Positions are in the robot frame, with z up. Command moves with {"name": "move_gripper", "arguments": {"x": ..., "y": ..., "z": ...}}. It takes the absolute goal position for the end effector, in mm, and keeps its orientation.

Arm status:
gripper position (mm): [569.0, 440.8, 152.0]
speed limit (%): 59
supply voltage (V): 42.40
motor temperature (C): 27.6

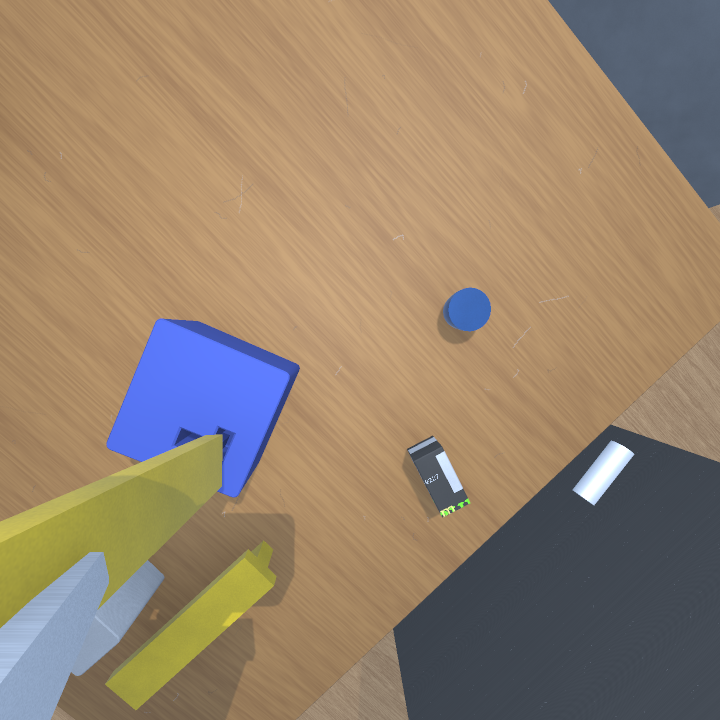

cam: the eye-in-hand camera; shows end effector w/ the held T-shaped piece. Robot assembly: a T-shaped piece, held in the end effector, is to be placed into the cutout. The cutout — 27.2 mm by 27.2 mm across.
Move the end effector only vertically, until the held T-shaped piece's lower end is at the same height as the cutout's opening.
{"name": "move_gripper", "arguments": {"x": 569.0, "y": 440.8, "z": 140.3}}
